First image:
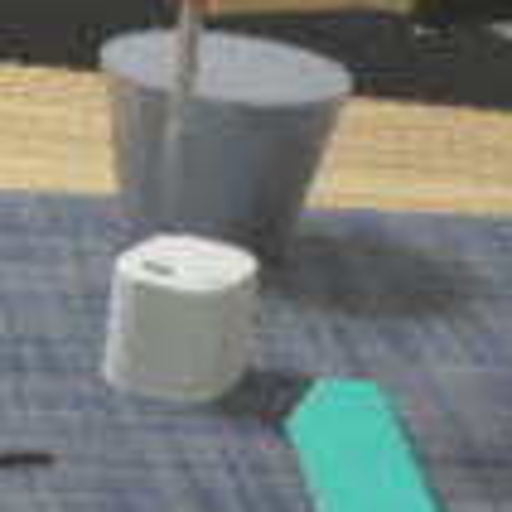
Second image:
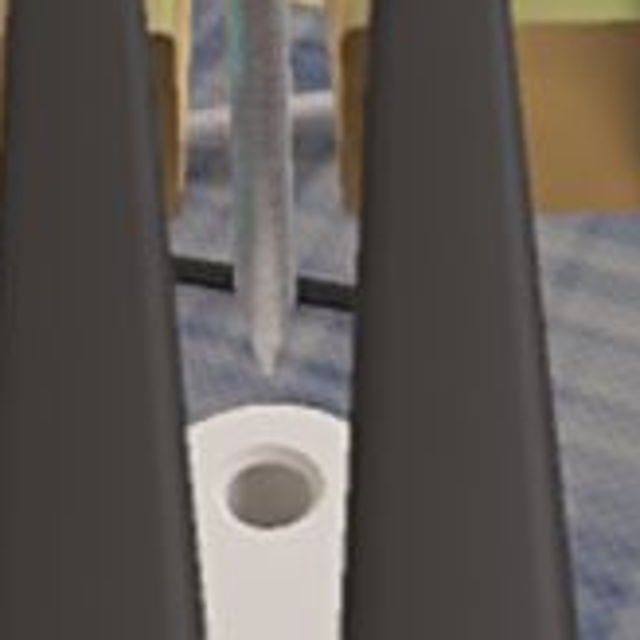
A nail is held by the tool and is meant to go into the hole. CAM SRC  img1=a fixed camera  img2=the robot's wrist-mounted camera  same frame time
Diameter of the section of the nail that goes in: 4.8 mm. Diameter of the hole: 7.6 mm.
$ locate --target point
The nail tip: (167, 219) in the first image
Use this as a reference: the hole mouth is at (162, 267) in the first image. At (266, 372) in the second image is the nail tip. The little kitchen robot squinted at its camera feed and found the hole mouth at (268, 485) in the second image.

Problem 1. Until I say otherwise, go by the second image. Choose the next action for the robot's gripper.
It's lined up and straight, so guide it straight in.
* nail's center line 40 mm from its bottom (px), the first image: (188, 48)
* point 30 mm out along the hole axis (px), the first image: (177, 141)
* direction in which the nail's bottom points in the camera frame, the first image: [-0.11, 0.95, 0.31]
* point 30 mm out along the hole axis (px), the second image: (260, 178)
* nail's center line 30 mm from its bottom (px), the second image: (258, 52)
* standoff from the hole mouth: 11.4 mm
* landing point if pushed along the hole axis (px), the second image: (269, 486)
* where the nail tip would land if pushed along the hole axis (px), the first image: (162, 267)
